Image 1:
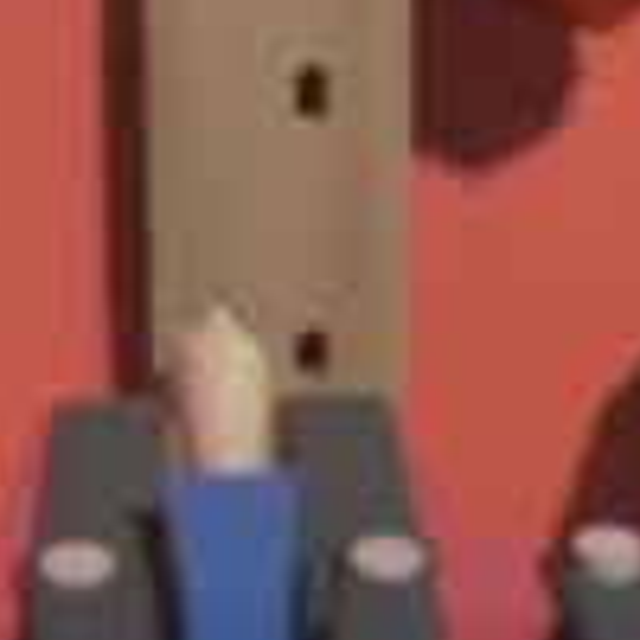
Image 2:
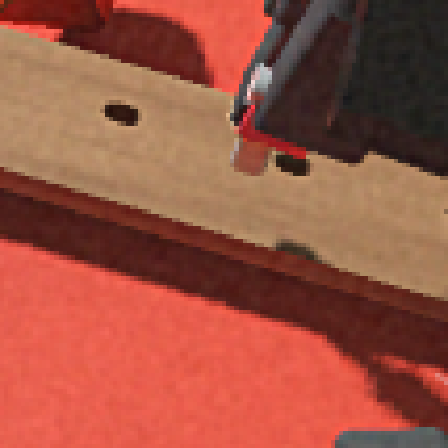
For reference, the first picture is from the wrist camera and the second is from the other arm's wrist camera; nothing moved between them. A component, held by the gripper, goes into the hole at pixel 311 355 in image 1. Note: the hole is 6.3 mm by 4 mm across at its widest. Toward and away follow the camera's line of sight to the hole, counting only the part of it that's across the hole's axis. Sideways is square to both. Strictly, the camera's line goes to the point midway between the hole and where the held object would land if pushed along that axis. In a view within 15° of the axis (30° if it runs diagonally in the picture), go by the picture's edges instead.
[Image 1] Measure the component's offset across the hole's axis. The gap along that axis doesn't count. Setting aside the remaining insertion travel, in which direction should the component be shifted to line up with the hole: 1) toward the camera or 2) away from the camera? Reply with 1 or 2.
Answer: 2
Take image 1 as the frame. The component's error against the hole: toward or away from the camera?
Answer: Toward
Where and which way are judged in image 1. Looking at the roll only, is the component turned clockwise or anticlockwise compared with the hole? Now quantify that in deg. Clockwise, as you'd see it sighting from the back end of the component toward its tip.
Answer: Hard to tell from this view: probably between 6° clockwise and 24° anticlockwise. I'd look again from closer, or from another side.
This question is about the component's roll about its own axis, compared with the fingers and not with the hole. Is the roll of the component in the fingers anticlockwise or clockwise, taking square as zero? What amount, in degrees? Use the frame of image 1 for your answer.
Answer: Hard to tell from this view: somewhere between 13° clockwise and 17° anticlockwise. I'd look again from closer, or from another side.
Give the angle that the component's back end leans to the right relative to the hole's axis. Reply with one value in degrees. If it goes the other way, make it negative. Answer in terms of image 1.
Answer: -6
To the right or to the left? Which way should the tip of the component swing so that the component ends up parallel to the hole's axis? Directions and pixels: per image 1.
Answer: Left
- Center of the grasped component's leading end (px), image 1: (215, 332)
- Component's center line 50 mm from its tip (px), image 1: (228, 546)
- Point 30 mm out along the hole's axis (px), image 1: (373, 457)
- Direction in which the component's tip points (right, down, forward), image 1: [-0.04, -0.19, 0.98]
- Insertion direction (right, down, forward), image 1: [-0.16, -0.18, 0.97]
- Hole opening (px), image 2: (292, 164)
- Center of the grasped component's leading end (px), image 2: (248, 164)
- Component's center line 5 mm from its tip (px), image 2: (254, 148)
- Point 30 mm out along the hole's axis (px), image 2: (336, 46)
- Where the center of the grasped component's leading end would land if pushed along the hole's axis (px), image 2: (233, 210)
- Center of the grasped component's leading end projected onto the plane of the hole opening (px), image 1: (199, 297)
